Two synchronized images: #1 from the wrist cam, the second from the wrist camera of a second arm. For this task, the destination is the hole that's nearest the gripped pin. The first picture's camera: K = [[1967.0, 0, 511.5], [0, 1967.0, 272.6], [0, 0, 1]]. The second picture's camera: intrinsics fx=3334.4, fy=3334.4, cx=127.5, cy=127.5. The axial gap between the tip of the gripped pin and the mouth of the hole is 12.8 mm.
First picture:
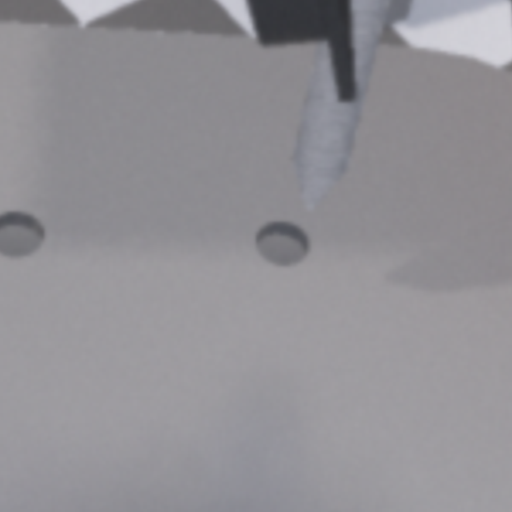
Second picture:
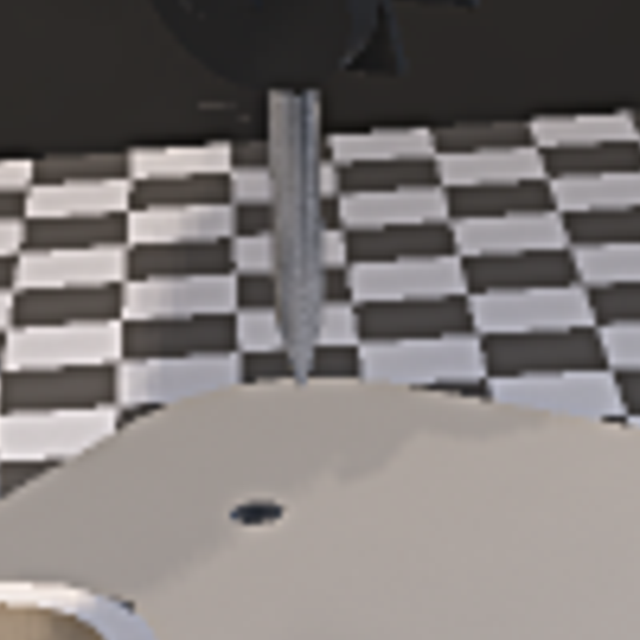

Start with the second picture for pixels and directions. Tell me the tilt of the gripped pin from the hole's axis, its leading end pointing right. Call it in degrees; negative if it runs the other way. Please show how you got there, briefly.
Leading end at (301, 384)
20 mm back along its center line: (294, 164)
If it were straight, that would be at (284, 161)
The difference has a component of 10.6 px right
At about 12.04 px/mm, that's 10.6 / 12.04 = 0.9 mm
Its rear end leans asin(0.9 / 20) = 3° that way, so its leading end points left
Answer: -3
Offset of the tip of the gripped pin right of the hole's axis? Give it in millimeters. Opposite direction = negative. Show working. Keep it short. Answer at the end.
Leading end at (301, 384), hole at (257, 513)
Gap along the axis ≈ 12.8 mm
Pushed straight in, it lands at (312, 522)
Its miss has a component of 54.0 px right
Scale that way ≈ 11.56 px/mm
Offset = 54.0 / 11.56 = 4.7 mm
Answer: 4.7
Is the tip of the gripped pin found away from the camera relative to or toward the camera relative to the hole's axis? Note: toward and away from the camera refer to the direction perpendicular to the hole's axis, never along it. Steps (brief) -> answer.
The second picture: leading end at (301, 384), hole at (257, 513)
The first picture: leading end at (309, 206), hole at (282, 243)
Let g be the gap along the axis, d the offset away from the second picture's camera, and s the offset to the right in the second picture
s ≈ 4.7 mm
In the second picture it looks 10.5 mm out along the axis: 0.92 g + 0.4 d = 10.5
In the first picture it looks 1.5 mm across the axis (right is positive): 0.67 d + 0.74 s = 1.5
Solving: g = 12.7 mm, d = -3.0 mm
Answer: Toward
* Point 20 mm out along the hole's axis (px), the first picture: (313, 91)
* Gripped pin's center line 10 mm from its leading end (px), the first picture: (326, 132)
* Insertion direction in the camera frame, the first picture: [-0.21, 0.57, 0.80]
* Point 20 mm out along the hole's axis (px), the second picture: (239, 297)
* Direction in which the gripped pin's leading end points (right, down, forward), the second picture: [0.04, 0.94, 0.33]
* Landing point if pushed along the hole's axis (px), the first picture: (289, 298)
